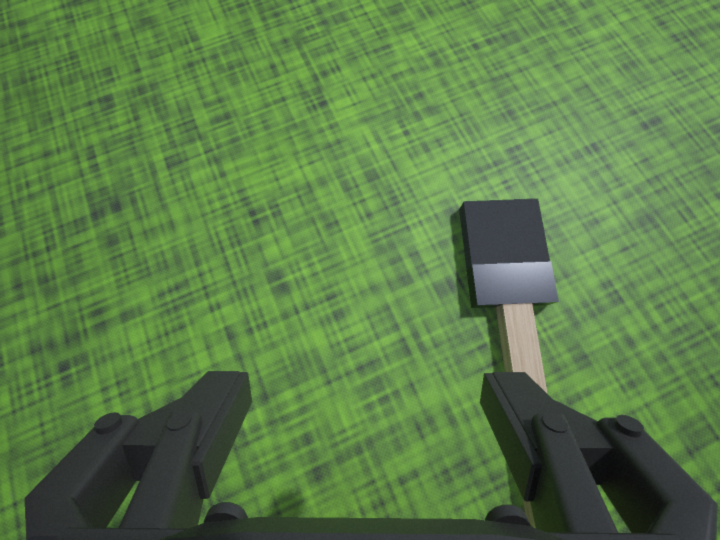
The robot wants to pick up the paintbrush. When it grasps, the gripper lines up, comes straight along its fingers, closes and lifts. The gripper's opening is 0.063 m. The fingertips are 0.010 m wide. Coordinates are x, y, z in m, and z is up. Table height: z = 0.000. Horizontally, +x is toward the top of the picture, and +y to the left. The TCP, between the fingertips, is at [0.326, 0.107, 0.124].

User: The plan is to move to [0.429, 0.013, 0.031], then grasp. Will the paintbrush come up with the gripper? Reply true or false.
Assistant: false

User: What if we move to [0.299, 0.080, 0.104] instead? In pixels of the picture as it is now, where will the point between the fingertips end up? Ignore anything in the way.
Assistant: [452, 475]

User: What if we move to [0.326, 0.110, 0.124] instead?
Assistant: [351, 386]

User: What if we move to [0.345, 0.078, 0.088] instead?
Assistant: [440, 329]

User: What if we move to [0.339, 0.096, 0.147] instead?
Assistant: [413, 329]
